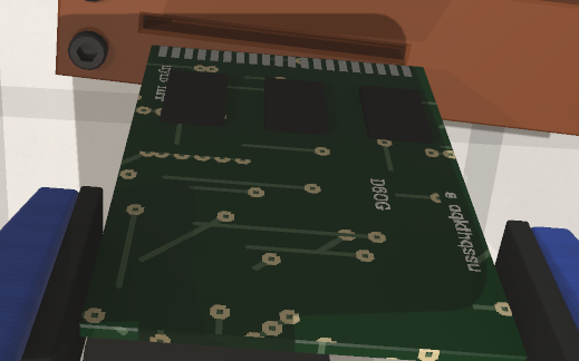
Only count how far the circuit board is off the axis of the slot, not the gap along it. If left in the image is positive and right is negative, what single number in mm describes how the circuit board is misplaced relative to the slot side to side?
-2 mm

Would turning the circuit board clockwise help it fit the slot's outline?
Yes.

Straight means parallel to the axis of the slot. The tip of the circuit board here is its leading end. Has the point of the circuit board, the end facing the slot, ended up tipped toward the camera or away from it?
Toward the camera

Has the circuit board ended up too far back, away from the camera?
Yes
